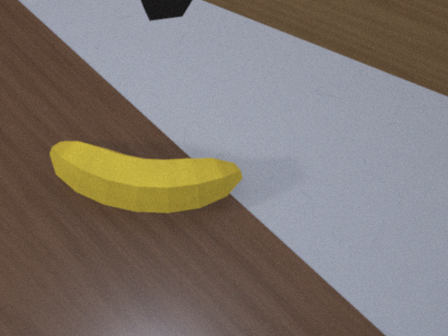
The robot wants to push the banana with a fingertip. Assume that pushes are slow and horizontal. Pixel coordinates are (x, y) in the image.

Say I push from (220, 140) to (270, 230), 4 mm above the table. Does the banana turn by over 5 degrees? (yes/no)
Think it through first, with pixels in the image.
In the image, it goes mostly down.
The center of mass is at (141, 178). Projected to the push's height, it's at (142, 185).
The push's line passes right of the center of mass.
Pushing down, right of the center of mass, turns it clockwise.
Answer: yes
